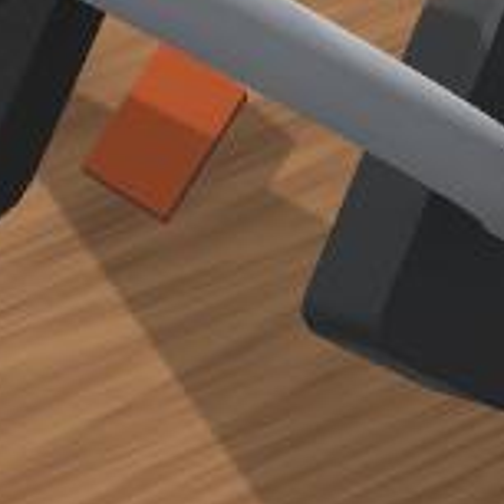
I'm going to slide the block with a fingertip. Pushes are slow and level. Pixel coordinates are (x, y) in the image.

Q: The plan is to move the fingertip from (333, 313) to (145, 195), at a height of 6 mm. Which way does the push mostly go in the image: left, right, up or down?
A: left

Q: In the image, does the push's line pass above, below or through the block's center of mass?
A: Below it

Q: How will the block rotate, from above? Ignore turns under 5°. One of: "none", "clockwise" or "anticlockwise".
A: clockwise
